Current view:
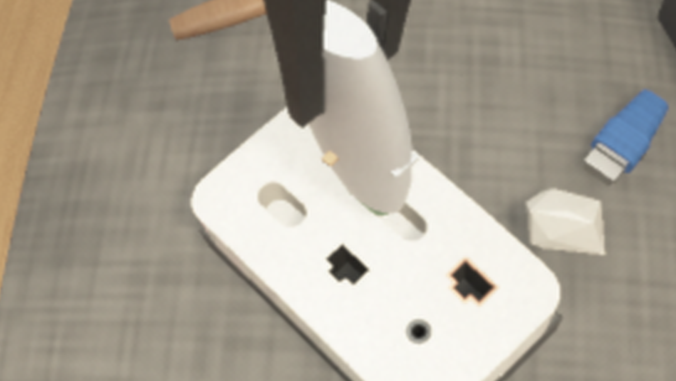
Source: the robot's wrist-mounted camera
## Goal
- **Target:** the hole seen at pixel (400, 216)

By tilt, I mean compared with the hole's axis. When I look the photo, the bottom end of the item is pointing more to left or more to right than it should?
right

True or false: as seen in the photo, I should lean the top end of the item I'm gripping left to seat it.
False

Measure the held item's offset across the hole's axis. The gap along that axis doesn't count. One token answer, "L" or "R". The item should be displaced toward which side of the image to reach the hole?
R

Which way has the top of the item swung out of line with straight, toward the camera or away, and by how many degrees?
Away from the camera, 2°

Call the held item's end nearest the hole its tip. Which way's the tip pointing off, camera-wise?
Toward the camera.

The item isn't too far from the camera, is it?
Yes, it is.
